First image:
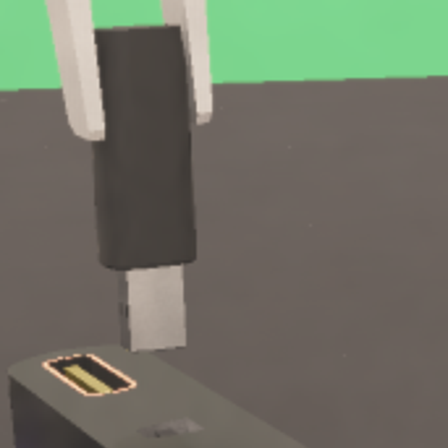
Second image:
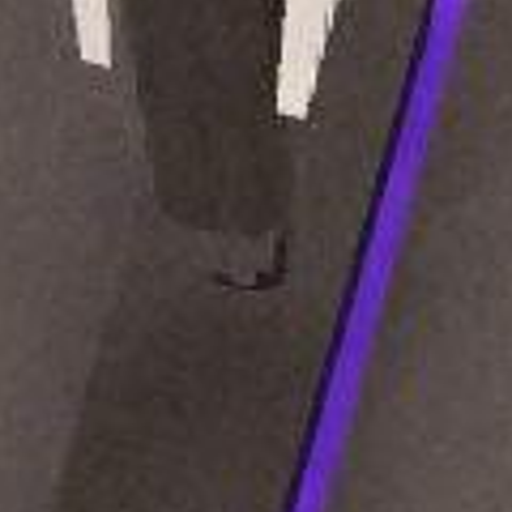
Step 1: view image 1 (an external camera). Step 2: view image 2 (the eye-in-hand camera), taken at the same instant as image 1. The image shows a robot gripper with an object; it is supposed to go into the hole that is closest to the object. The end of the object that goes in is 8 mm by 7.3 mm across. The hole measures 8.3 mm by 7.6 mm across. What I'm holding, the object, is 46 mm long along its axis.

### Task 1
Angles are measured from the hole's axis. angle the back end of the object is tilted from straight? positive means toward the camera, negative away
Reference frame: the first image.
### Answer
-2°

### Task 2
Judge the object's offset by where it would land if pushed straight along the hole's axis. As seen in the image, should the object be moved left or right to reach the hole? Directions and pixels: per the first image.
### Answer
Right

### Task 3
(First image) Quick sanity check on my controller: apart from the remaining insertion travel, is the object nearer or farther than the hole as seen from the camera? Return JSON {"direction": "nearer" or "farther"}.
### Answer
{"direction": "farther"}

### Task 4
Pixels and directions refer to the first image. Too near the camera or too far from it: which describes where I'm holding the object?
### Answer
Too far from it.

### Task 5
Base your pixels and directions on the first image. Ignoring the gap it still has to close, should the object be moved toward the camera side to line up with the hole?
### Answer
Yes

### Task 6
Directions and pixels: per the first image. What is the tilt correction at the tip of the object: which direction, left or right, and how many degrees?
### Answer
Right, 3°
